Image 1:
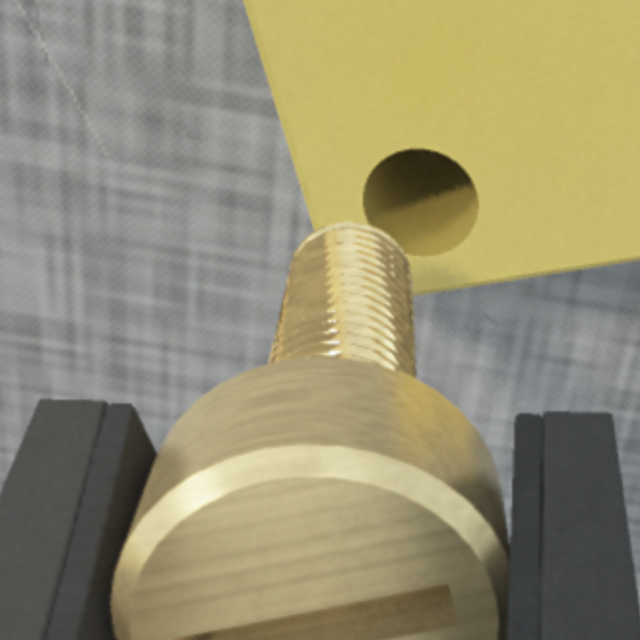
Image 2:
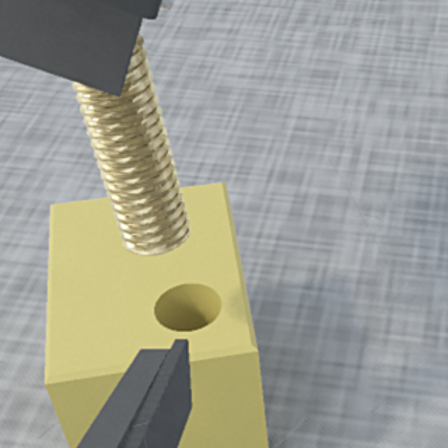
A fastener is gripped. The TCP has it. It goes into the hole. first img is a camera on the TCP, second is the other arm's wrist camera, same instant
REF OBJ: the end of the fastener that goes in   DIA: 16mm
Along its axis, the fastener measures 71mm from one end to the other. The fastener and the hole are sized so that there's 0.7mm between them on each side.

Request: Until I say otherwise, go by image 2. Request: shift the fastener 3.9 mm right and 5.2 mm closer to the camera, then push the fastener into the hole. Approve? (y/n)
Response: No. That move goes the wrong way. Swing the fastener's tail end 4° right and 7° closer to the camera, pivoting on its tip. Shift the fastener 3.9 mm right and 5.2 mm farther from the camera. Then slide it straight in.
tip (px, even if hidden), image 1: (351, 278)
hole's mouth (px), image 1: (420, 203)
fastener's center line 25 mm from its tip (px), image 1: (343, 363)
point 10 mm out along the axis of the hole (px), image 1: (414, 232)
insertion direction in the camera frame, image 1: [0.02, -0.55, 0.83]
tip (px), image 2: (157, 236)
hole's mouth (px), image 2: (188, 306)
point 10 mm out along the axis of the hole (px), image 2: (182, 279)
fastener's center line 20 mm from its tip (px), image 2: (135, 160)
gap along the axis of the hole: 29.4 mm
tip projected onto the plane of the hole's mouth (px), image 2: (175, 324)
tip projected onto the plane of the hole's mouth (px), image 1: (379, 187)
